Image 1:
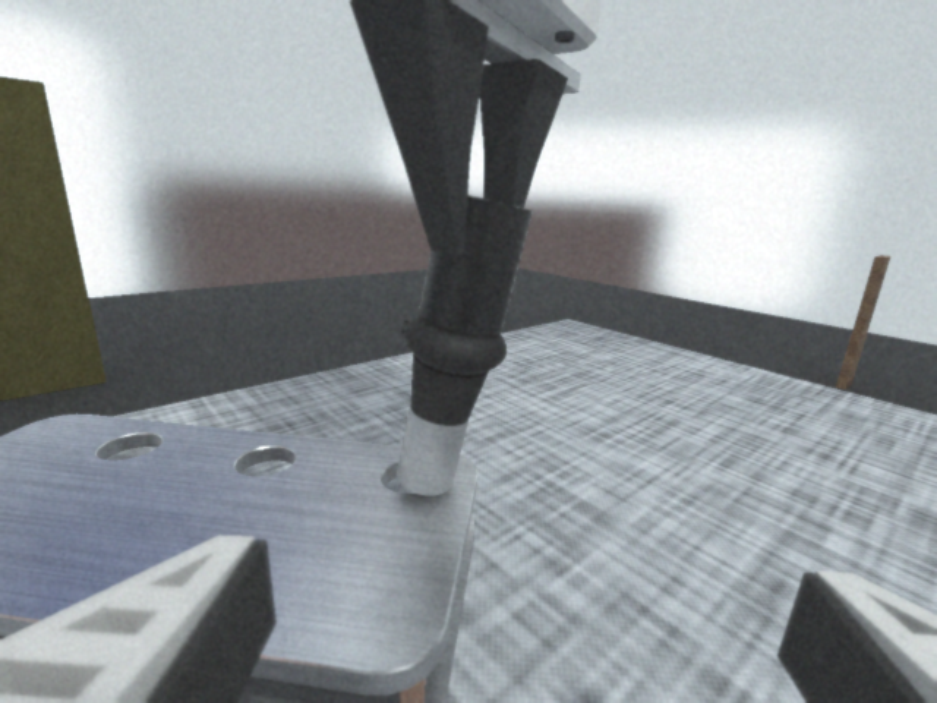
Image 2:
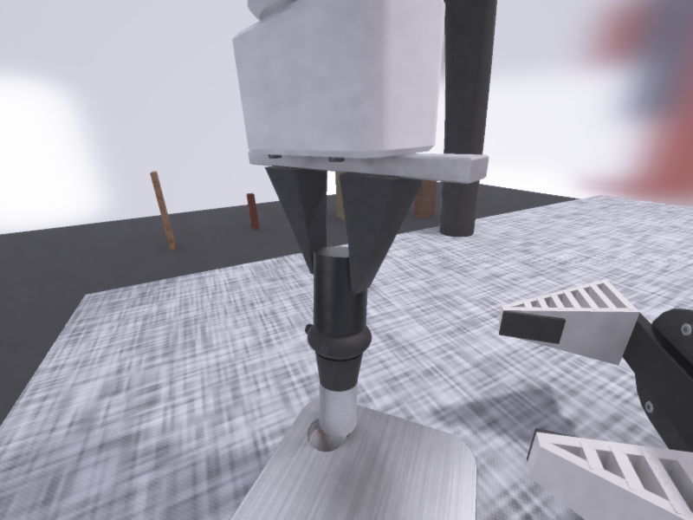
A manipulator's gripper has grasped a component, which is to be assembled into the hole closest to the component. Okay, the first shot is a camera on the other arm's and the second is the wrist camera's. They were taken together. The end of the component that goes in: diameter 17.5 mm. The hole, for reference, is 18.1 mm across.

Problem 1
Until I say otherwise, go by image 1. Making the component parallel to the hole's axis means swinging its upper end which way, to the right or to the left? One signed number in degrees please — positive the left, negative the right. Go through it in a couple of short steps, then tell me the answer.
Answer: Leading end at (424, 478)
50 mm back along its center line: (459, 323)
If it were straight, that would be at (426, 319)
The difference has a component of 32.9 px to the right
At about 3.67 px/mm, that's 32.9 / 3.67 = 9.0 mm
Its upper end leans asin(9.0 / 50) = 10° that way, so its leading end points to the left
Answer: 10

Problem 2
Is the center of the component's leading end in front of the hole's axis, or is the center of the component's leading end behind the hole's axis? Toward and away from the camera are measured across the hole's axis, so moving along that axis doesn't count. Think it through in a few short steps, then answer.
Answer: Image 1: leading end at (424, 478), hole at (410, 476)
Image 2: leading end at (337, 423), hole at (327, 432)
Let g be the gap along the axis, d the offset away from image 1's camera, and s the offset to the right in image 1
s ≈ 4.2 mm
In image 1 it looks -0.8 mm out along the axis: 0.84 g + 0.54 d - 0.01 s = -0.8
In image 2 it looks 5.1 mm across the axis (right is positive): -0.96 d + 0.3 s = 5.1
Solving: g = 1.7 mm, d = -4.0 mm
Answer: in front

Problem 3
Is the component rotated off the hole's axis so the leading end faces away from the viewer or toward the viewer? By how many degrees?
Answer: away, 2 deg
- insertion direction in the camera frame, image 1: [-0.04, 0.95, 0.31]
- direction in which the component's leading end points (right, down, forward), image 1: [-0.22, 0.92, 0.31]
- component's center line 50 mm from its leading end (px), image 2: (339, 325)
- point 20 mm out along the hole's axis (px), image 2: (324, 400)
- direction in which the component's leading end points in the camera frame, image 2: [-0.03, 0.98, 0.22]
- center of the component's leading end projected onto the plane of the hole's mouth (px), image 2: (337, 425)
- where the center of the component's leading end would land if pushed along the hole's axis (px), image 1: (424, 483)

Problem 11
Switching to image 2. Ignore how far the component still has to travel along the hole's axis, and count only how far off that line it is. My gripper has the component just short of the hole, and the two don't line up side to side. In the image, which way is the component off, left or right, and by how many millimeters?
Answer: Right, 5.1 mm
